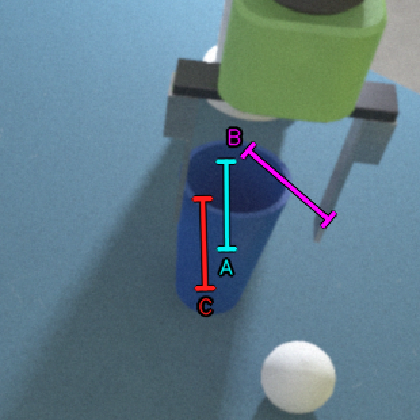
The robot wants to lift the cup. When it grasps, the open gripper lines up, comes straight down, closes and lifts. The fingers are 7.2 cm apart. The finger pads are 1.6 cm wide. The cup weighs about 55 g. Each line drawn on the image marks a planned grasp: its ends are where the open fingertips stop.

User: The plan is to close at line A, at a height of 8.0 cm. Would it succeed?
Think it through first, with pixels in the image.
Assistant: Open fingertips: [227, 248] and [226, 161]
Way in: clear.
The fingers overlap it by 2.1 cm from their tips.
Width at the pads: 6.2 cm
Once gripped, the pads press on it head-on.
Weight: about 55 g
Center of mass: [220, 239], 0.2 cm horizontally from the middle of where it's gripped
The pads can hold that.
Answer: Yes
